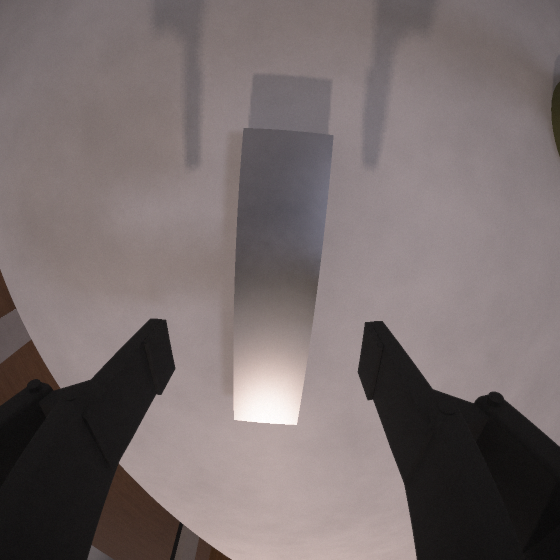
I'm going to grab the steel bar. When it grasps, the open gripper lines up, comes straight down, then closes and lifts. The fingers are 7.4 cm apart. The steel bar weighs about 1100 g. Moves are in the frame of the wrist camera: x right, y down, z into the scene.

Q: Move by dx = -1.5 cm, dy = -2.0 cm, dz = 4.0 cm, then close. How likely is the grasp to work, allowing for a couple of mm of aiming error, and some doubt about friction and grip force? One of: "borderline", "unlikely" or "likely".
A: borderline

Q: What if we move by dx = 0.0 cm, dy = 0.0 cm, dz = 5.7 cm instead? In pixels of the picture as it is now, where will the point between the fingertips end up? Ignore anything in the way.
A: [269, 325]

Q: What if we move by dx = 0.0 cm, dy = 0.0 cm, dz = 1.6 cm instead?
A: [266, 340]

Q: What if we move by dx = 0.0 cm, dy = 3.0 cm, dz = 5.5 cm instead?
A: [269, 376]

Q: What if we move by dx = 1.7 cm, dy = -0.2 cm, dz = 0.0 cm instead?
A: [309, 343]
